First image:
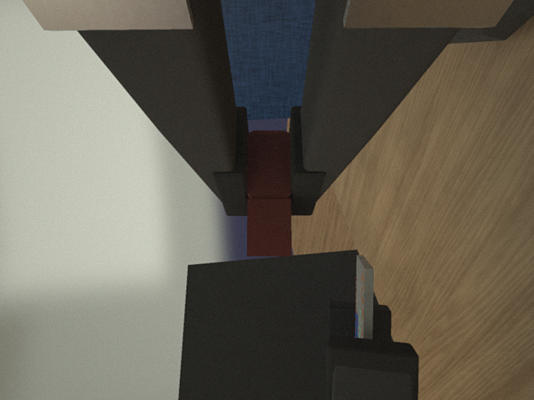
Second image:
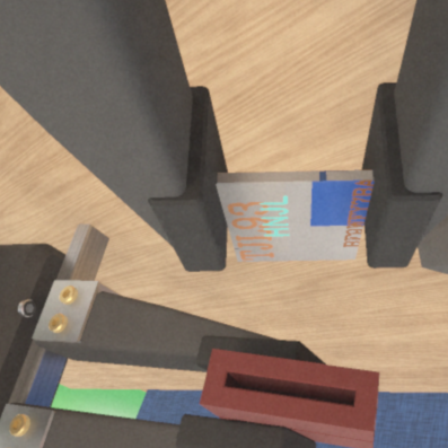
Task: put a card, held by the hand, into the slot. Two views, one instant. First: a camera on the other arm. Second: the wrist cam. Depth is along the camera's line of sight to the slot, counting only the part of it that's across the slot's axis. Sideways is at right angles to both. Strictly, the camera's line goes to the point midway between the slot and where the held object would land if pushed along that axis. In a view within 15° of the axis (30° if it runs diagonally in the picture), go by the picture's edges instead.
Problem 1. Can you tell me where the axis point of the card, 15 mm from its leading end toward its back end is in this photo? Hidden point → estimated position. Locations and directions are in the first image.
[363, 315]

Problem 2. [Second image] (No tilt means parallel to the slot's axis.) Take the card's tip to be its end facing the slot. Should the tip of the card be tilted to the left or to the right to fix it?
The tip should be tilted to the right.

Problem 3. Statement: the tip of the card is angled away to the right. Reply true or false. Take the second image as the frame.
false

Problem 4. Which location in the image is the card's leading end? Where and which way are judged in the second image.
[296, 256]

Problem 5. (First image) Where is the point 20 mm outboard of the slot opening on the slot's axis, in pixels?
[269, 328]

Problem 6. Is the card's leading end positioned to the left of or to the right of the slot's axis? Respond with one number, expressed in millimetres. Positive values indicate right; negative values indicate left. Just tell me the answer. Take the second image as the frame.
11

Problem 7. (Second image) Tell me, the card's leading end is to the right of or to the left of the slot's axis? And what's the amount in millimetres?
11 mm right

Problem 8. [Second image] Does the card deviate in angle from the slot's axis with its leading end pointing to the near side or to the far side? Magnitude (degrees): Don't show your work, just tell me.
5° to the far side

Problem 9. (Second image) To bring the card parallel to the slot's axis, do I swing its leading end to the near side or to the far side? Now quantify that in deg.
5° to the near side

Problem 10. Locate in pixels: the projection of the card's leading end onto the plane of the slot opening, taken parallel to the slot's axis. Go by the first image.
[363, 255]

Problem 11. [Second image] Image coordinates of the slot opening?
[288, 388]

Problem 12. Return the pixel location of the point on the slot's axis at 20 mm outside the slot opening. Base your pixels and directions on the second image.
[271, 360]

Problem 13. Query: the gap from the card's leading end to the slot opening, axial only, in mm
2

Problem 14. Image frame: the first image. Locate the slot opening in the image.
[269, 255]

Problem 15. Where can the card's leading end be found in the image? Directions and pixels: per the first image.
[364, 260]

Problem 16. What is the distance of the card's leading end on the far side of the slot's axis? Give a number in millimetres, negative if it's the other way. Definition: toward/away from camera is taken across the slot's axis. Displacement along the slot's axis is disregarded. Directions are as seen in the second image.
24

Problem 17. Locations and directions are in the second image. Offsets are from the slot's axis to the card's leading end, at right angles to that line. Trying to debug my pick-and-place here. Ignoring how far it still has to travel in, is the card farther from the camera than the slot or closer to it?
Farther

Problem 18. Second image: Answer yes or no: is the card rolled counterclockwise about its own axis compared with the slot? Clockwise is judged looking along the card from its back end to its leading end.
Yes

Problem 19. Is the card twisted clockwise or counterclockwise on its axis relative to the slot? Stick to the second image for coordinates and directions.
Counterclockwise

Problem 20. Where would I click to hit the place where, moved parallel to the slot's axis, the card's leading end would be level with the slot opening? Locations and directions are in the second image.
[297, 259]

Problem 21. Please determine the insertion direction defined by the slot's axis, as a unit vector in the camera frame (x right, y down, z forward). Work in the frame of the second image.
[0.12, 0.45, 0.88]

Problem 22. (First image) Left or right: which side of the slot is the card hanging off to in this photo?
right

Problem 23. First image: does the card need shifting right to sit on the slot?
no
